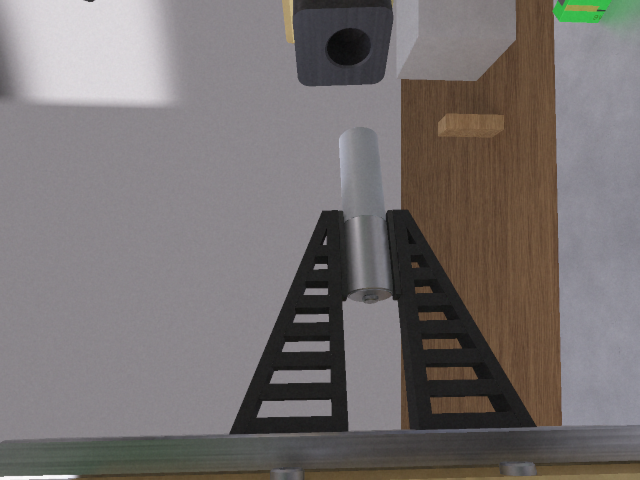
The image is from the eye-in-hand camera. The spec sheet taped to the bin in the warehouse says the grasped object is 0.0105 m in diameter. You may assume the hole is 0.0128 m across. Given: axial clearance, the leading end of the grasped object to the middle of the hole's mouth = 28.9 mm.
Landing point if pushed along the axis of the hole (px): [352, 61]

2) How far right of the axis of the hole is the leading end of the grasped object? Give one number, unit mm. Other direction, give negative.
0.7

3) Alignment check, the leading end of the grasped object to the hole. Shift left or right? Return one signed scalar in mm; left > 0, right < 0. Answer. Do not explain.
0.7
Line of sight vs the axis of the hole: 40 deg
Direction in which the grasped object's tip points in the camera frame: [-0.02, -0.91, 0.42]

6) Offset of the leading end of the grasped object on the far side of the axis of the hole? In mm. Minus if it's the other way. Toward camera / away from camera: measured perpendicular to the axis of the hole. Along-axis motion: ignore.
4.5
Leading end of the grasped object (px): [358, 138]
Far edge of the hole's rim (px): [350, 66]
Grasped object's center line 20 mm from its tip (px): [363, 203]
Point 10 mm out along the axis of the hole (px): [350, 74]
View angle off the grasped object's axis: 51 deg
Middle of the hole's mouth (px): [349, 49]
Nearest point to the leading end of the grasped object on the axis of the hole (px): [354, 128]
